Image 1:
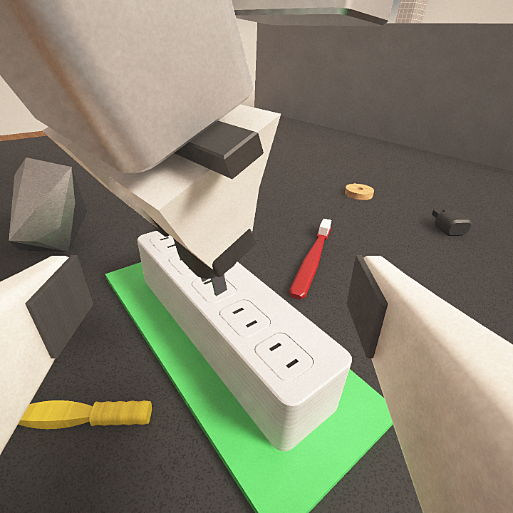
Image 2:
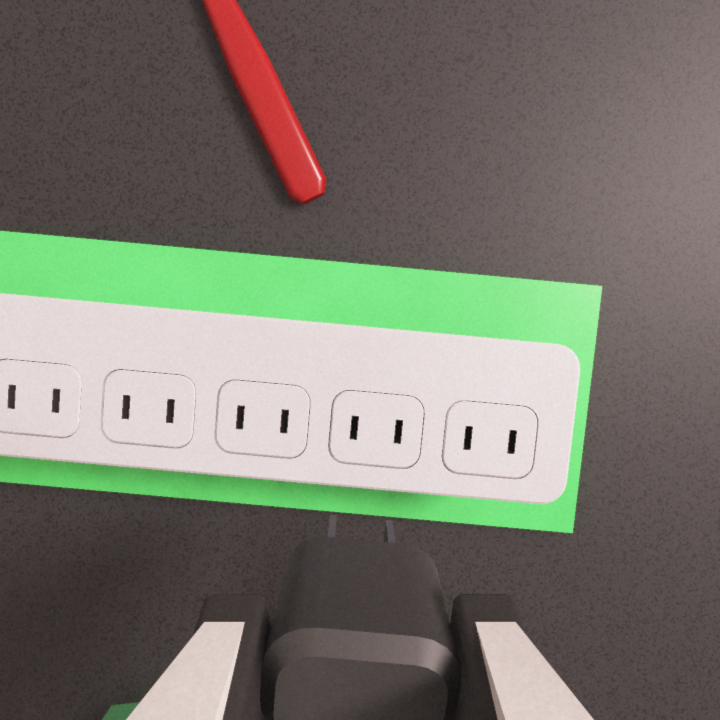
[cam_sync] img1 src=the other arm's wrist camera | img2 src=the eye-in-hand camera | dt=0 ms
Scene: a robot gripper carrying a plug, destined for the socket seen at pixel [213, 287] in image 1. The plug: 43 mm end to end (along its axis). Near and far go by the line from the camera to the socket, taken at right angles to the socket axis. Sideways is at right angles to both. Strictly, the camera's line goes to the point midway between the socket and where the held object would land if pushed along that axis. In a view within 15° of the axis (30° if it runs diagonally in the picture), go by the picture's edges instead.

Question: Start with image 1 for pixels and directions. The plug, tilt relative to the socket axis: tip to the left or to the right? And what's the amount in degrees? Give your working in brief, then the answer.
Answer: Tip at (214,285)
10 mm back along its center line: (210,270)
If it were straight, that would be at (213,269)
The difference has a component of 3.0 px to the left
At about 2.12 px/mm, that's 3.0 / 2.12 = 1.4 mm
Its rear end leans asin(1.4 / 10) = 8° that way, so its tip points to the right
=> 8° right

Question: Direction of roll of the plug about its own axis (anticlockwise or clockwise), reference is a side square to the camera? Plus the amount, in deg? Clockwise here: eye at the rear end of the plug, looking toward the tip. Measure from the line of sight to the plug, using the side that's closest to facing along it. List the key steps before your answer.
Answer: Across its tip, its midline runs from (208,288) to (219,282)
Square to the camera, that would run from (208,287) to (220,284)
So it's rolled about 22° anticlockwise
=> 22° anticlockwise

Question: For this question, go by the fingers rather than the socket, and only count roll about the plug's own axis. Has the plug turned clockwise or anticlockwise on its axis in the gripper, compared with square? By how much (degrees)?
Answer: 6° clockwise

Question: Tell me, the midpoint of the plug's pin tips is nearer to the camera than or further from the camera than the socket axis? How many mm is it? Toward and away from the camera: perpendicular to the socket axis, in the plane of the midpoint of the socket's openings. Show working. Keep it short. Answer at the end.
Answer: Image 1: tip at (214,285), socket at (213,287)
Image 2: tip at (360,528), socket at (262,419)
Let g be the gap along the axis, d the offset away from image 1's camera, and s the offset to the right in image 1
s ≈ 0.2 mm
In image 1 it looks 0.7 mm out along the axis: 0.78 g + 0.63 d = 0.7
In image 2 it looks 33.4 mm across the axis (down is positive): -0.98 d - 0.22 s = 33.4
Solving: g = 28.5 mm, d = -34.1 mm
=> 34.1 mm nearer

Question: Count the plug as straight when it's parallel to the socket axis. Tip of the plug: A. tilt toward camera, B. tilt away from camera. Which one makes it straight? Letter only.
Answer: A

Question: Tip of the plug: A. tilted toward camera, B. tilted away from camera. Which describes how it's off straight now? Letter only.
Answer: B

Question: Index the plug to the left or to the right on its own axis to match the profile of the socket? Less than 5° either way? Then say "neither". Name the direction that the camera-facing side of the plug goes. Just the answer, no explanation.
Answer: neither
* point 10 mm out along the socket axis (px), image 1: (213,274)
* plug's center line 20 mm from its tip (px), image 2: (360,590)
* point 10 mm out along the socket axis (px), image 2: (254,426)
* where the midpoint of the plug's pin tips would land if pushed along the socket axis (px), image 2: (360,487)
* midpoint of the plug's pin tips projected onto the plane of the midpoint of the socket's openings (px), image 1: (215,326)
